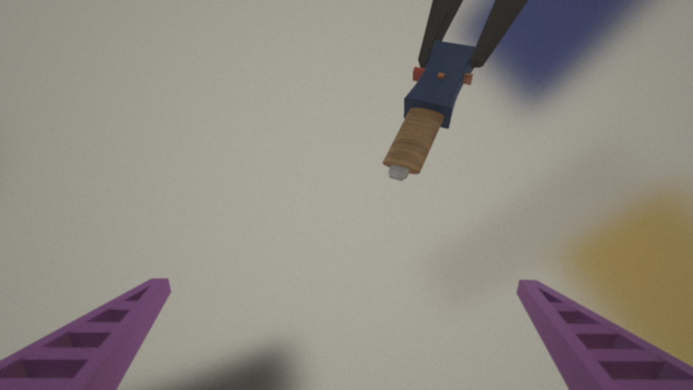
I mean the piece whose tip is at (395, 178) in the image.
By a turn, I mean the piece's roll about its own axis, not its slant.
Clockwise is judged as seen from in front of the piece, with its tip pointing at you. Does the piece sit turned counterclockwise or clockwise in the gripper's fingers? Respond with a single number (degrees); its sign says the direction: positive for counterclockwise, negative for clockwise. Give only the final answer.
-15
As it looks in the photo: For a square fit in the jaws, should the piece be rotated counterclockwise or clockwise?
counterclockwise
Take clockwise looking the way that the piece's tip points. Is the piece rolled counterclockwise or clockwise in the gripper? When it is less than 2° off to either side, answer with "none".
counterclockwise
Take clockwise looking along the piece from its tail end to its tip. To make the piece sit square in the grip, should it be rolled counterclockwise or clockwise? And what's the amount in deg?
clockwise, 15°
